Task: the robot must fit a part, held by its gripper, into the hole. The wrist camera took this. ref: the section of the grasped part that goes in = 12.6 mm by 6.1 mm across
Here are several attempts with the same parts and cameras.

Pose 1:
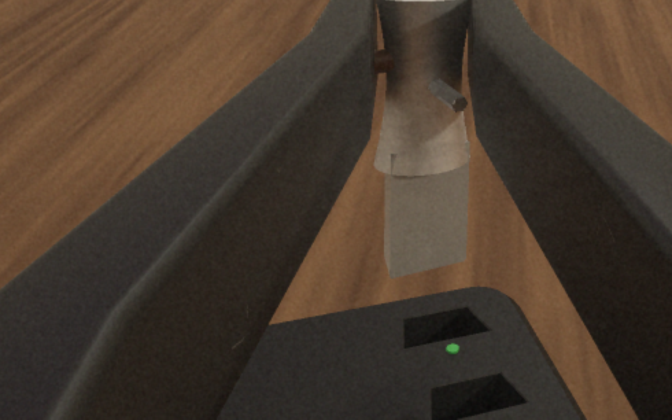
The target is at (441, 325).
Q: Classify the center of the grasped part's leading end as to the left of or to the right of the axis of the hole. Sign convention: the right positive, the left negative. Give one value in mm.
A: -3.3
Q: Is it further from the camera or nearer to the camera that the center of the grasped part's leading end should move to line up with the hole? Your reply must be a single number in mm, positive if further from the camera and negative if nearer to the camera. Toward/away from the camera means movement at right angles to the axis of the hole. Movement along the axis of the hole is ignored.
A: 6.1

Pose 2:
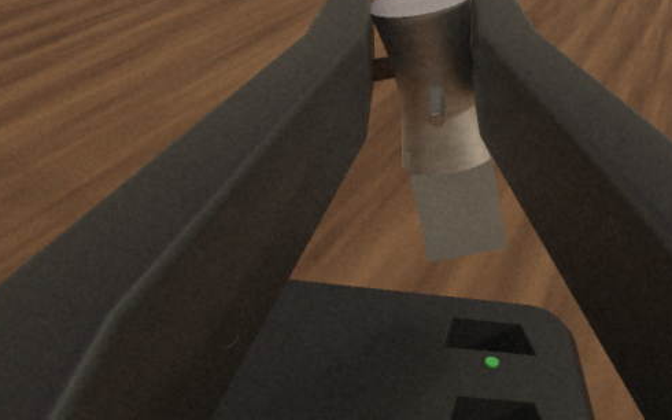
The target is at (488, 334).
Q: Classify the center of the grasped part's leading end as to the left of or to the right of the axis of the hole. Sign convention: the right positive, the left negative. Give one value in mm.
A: -6.3
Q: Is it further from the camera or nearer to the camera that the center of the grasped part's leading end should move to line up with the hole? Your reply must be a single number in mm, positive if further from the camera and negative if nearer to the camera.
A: -7.2

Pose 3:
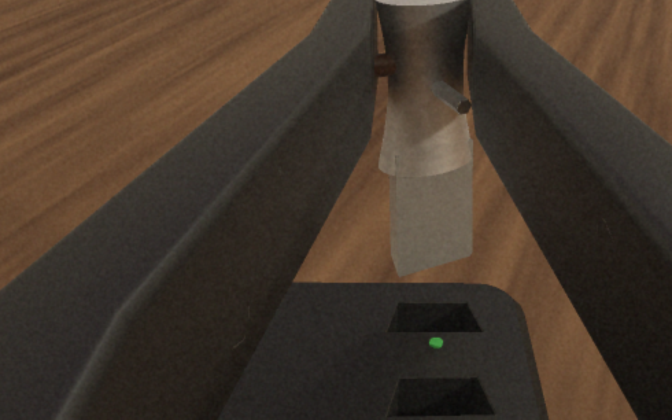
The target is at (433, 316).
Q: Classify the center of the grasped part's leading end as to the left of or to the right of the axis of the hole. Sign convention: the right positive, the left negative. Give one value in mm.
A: -1.8
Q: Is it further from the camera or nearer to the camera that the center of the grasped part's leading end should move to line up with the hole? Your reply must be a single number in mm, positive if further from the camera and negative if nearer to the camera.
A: -2.8

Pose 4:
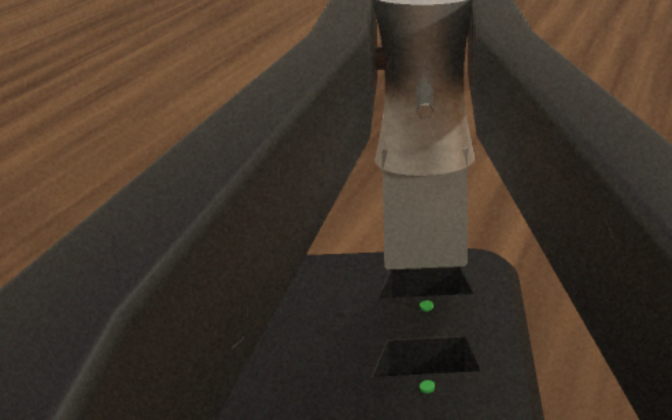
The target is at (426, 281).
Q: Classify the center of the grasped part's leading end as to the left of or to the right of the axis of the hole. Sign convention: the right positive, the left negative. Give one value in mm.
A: 0.0
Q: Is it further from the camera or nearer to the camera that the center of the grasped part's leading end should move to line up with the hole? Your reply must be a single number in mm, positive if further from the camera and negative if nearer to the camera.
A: 0.0

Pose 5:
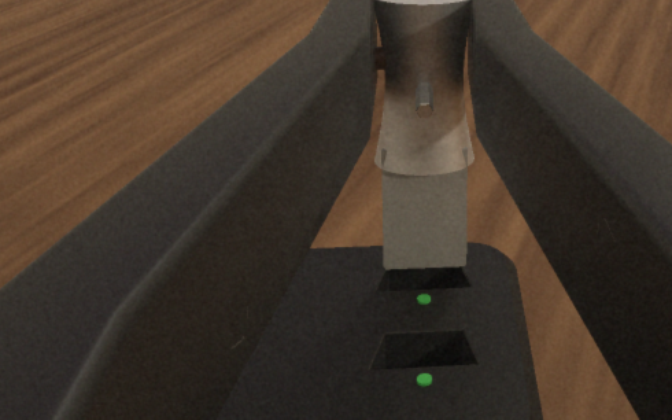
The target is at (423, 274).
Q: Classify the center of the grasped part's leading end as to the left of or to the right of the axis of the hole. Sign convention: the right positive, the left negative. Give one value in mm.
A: 0.3
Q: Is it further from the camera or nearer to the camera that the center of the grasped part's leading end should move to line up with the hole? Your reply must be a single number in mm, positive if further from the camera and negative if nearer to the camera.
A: -0.4

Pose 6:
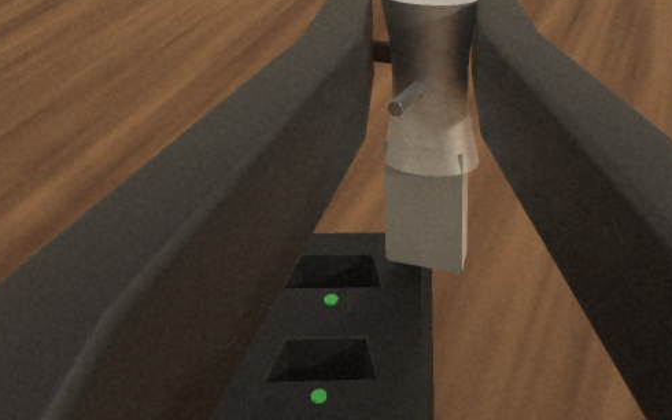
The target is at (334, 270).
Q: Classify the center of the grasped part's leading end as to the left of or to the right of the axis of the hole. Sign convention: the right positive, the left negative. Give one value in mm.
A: 14.8
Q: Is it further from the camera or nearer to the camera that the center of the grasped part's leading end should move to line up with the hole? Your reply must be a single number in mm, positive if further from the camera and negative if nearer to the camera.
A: -0.2

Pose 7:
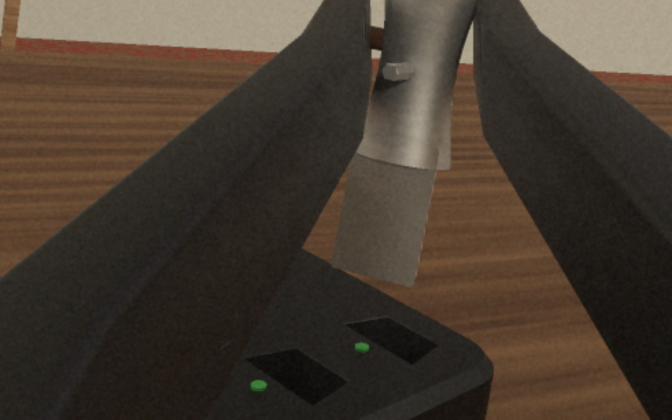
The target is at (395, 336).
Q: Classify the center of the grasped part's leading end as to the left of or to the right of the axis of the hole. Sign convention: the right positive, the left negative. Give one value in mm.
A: -3.9
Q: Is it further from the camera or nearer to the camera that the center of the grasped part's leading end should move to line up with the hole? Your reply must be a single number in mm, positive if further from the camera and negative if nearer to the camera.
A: 4.0

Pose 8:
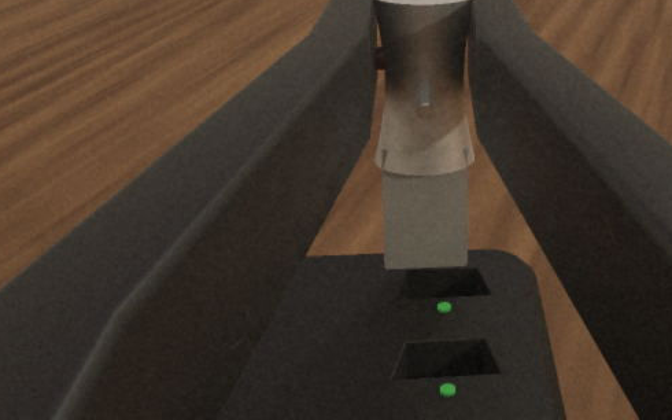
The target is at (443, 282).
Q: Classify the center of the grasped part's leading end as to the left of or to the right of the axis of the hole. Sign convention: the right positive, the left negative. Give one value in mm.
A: -2.6
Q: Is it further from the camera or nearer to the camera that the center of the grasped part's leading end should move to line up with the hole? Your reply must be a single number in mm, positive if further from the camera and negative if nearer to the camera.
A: -2.5
